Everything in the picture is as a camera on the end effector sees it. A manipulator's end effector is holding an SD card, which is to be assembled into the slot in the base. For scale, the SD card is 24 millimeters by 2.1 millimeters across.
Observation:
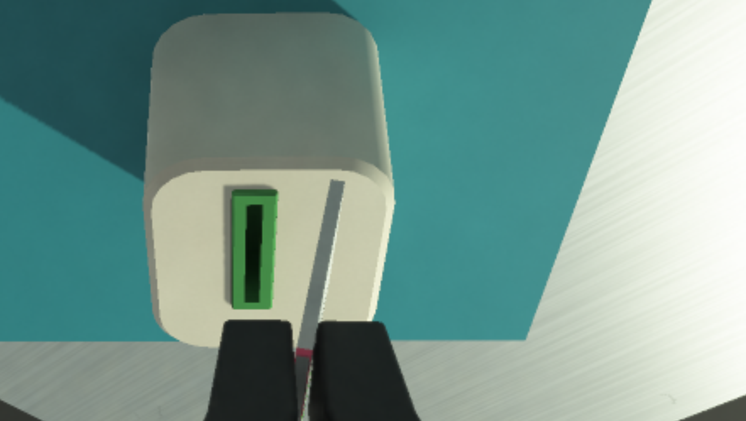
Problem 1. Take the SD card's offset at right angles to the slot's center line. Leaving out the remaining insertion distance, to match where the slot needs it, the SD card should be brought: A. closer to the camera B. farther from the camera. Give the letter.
B

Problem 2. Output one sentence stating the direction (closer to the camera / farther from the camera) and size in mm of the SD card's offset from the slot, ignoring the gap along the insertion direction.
The SD card is 15.0 mm closer to the camera.

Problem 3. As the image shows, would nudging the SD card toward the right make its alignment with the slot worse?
Yes

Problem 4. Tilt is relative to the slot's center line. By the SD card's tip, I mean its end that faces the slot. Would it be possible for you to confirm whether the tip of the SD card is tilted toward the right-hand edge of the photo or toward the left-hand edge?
It is tilted toward the right-hand edge.

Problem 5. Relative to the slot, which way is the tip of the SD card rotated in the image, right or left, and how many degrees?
Right, 11 degrees

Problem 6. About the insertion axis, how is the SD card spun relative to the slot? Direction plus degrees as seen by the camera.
CW 2°

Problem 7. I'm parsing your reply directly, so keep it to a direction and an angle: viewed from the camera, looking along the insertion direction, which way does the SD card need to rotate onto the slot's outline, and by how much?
counterclockwise 2°
